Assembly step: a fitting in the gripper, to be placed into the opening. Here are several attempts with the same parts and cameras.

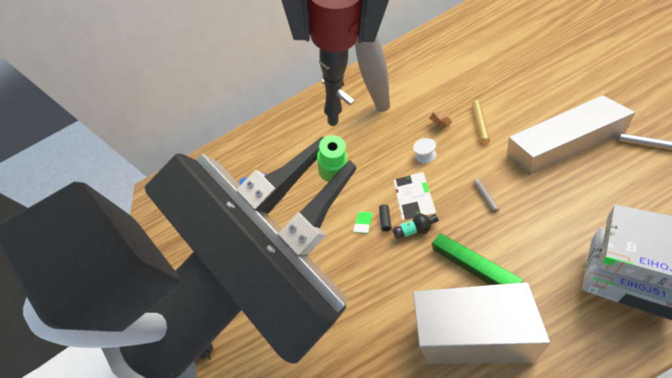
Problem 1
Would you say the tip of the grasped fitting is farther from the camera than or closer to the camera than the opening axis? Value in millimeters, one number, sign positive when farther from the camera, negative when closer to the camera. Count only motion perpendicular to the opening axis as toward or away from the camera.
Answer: 0.0
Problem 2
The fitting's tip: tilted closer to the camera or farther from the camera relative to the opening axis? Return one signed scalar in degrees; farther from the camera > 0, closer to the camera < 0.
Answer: 0
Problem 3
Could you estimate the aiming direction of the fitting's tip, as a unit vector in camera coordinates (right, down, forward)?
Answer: [-0.02, 0.39, 0.92]

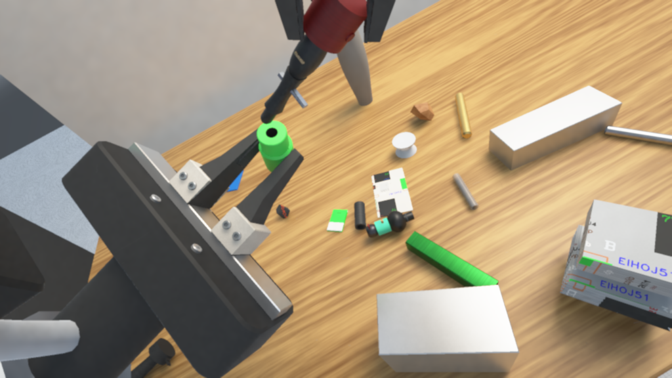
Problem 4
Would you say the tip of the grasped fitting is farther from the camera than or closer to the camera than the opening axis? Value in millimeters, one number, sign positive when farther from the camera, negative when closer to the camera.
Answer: -1.4
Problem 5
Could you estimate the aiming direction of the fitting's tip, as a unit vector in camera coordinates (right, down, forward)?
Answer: [-0.56, 0.41, 0.72]

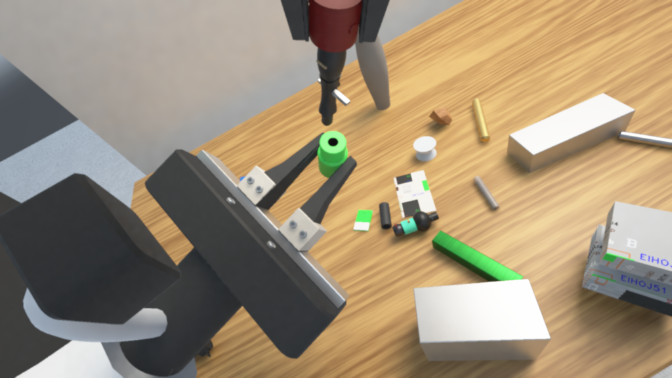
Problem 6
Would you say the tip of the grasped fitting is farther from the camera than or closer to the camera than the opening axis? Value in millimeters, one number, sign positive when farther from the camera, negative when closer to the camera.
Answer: -2.0
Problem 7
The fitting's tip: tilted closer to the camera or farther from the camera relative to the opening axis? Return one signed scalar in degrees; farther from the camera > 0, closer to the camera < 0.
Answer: 0
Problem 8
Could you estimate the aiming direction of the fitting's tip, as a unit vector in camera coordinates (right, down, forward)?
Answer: [-0.07, 0.39, 0.92]

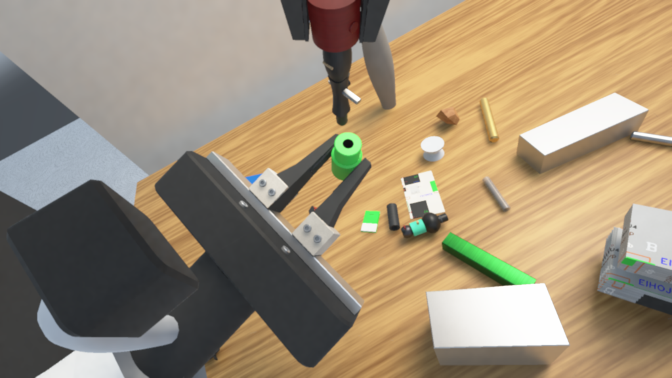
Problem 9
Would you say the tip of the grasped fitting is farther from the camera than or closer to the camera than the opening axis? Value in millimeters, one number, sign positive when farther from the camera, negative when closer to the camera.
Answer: 1.1
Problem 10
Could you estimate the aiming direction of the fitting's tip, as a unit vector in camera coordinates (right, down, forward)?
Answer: [0.06, 0.39, 0.92]

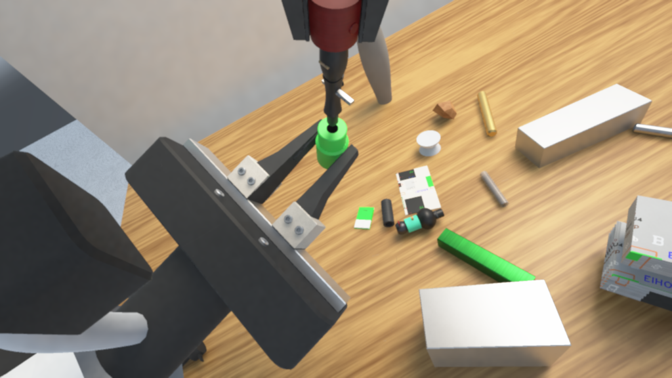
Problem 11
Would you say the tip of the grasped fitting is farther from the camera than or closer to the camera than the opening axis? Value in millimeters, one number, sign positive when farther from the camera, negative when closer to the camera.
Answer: 0.0
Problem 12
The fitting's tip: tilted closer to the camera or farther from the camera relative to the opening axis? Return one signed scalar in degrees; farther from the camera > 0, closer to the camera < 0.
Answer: 0
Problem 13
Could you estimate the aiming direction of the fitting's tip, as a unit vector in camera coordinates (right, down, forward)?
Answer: [-0.02, 0.39, 0.92]

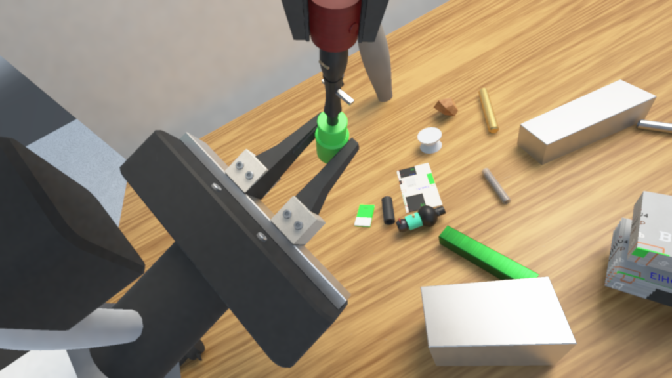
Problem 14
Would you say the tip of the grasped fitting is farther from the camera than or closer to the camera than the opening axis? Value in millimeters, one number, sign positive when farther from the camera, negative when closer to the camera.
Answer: -1.2
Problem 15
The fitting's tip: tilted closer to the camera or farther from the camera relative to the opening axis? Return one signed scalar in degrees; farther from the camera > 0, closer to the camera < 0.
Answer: 0
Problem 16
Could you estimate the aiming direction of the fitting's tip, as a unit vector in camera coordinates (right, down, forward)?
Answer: [-0.02, 0.39, 0.92]

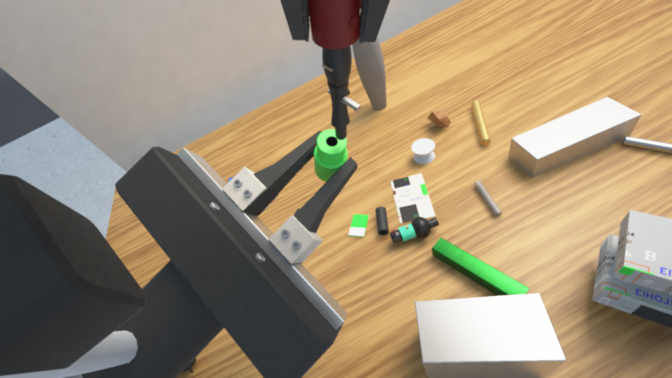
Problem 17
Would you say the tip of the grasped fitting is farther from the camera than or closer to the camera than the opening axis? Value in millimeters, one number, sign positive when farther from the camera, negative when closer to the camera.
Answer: -0.8
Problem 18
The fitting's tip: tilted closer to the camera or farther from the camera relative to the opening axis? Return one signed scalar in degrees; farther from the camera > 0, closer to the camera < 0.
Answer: -9
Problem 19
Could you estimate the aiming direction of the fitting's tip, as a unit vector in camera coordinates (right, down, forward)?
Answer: [0.05, 0.54, 0.84]

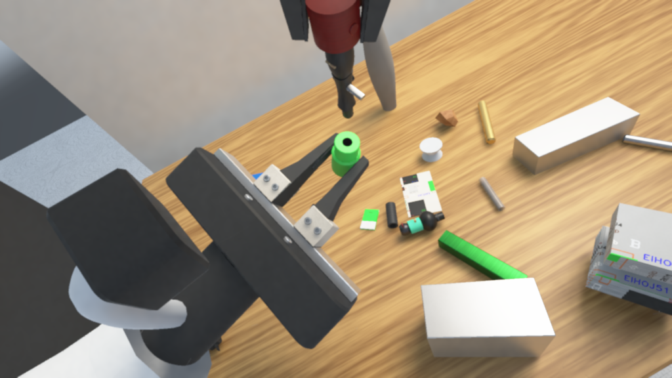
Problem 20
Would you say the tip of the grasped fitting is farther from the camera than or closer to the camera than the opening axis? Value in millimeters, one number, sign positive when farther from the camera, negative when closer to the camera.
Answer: -1.4
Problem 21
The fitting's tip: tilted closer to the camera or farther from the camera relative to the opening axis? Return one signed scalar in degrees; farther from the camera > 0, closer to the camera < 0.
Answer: 5
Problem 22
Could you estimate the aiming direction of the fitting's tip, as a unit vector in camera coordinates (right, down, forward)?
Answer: [0.11, 0.31, 0.94]
